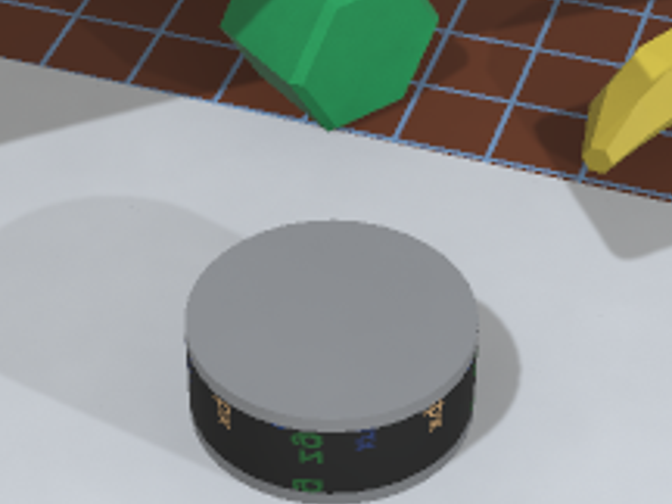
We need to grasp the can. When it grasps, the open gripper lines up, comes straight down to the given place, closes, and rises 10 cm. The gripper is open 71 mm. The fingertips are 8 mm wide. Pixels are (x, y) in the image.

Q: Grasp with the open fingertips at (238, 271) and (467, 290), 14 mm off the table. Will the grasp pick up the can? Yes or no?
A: No
